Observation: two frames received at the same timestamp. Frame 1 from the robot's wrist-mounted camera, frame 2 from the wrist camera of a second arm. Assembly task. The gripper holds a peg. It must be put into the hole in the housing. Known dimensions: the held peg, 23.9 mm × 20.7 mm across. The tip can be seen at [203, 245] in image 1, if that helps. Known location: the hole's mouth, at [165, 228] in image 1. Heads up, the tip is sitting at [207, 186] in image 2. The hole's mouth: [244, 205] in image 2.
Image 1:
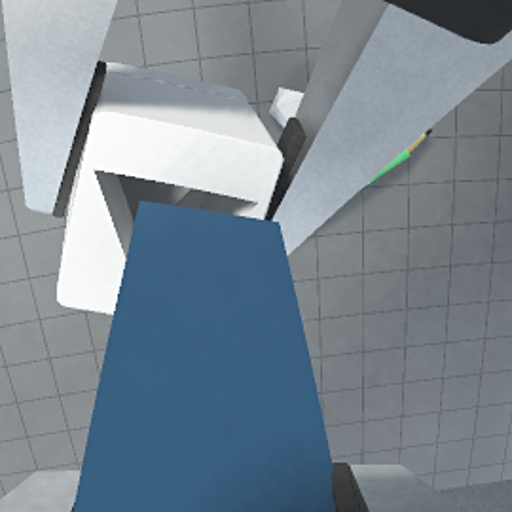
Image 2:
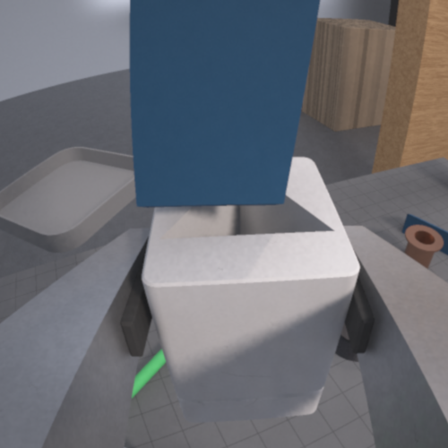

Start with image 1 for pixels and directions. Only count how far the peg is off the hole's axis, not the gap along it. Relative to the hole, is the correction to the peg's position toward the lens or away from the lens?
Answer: Toward the lens

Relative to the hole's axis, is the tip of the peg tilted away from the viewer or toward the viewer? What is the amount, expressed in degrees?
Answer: 3° away

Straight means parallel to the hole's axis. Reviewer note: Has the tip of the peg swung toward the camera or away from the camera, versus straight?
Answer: The tip has swung 3° away from the camera.

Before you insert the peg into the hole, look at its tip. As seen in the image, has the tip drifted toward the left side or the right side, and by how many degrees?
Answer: The right side, 5 degrees

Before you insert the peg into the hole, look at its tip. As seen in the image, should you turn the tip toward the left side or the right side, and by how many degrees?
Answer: The left side, 5 degrees

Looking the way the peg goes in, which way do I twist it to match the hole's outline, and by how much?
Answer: Clockwise, 5°

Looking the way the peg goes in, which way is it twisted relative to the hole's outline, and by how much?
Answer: Counterclockwise, 5°
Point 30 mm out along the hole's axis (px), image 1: [176, 304]
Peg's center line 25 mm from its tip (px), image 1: [202, 307]
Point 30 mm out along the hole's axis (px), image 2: [244, 37]
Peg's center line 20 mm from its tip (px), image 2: [214, 75]
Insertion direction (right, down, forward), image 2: [-0.01, 0.76, 0.65]
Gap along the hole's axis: 4.3 mm
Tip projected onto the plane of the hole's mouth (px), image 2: [209, 206]
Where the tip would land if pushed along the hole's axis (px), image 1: [201, 236]

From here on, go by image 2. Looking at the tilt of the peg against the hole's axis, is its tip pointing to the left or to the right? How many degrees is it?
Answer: 6° left
